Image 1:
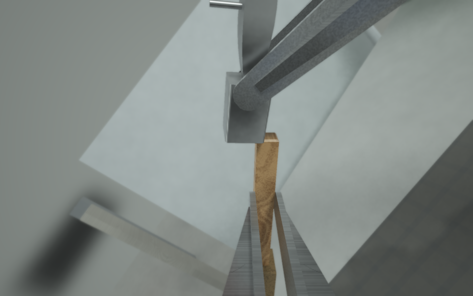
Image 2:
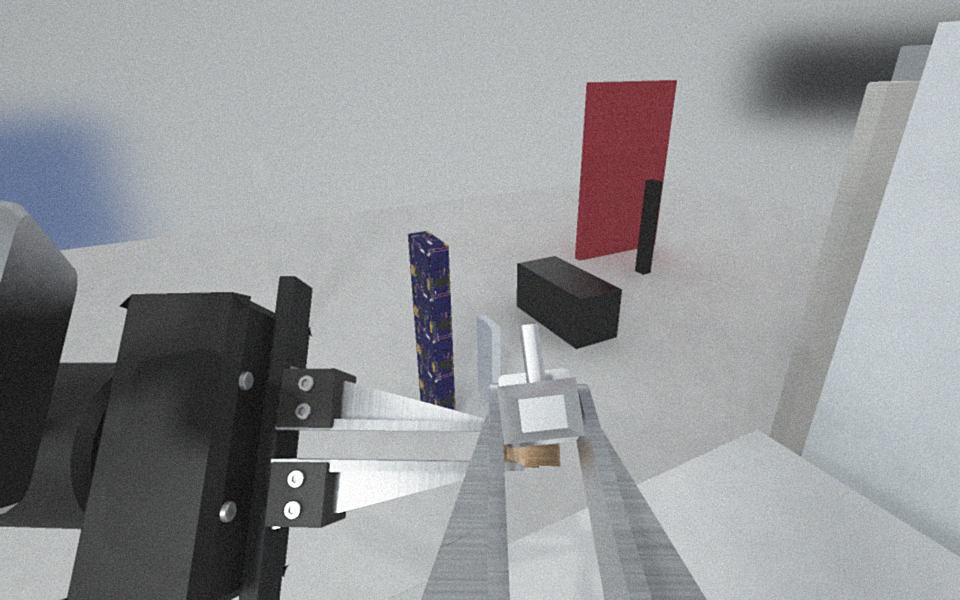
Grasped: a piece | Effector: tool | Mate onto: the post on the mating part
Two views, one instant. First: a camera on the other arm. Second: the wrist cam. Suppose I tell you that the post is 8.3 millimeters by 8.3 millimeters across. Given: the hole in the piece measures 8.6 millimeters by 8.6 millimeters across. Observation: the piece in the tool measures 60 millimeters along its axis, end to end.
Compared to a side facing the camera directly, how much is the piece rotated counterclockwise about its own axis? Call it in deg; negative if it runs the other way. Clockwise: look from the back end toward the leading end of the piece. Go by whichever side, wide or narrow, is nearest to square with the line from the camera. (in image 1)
+11

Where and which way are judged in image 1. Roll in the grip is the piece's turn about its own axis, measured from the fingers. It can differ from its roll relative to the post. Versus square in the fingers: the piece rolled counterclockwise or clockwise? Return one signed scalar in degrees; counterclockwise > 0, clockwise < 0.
+7

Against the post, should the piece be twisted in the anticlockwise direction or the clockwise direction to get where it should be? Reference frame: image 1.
clockwise

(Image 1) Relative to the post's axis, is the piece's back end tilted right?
Yes

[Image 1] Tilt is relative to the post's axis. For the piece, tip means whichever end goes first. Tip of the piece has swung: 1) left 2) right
1

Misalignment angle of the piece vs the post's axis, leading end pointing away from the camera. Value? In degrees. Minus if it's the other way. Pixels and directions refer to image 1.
+6

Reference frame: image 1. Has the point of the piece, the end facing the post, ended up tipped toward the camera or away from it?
Away from it

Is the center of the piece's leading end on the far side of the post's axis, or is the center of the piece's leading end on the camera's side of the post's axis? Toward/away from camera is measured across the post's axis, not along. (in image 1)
Camera's side

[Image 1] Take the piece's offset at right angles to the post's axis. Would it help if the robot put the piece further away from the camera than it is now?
Yes
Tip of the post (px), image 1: x=266, y=135
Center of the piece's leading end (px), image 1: x=242, y=133
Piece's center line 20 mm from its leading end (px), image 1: x=248, y=82
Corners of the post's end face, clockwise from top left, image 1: x=257, y=132, x=274, y=132, x=277, y=139, x=258, y=139
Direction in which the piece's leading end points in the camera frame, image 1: [-0.08, 0.84, 0.53]
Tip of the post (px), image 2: x=542, y=447
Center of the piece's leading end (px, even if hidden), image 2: x=536, y=406
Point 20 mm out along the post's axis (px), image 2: x=556, y=448
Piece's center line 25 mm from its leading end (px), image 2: x=538, y=408
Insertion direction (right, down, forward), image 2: [-0.01, 0.27, 0.96]
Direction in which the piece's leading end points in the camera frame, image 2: [0.10, 0.19, 0.98]
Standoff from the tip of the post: 1 mm
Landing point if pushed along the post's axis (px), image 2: x=535, y=406
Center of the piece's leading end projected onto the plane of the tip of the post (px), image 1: x=242, y=137
